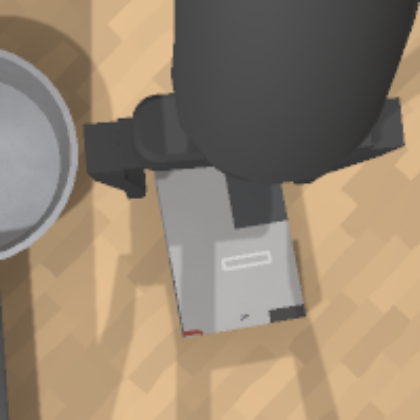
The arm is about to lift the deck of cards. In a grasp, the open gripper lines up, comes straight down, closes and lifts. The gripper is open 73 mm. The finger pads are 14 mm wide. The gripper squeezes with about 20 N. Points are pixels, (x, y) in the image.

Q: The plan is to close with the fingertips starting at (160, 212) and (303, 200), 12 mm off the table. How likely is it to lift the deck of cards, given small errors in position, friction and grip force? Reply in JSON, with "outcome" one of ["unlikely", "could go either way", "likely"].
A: {"outcome": "could go either way"}
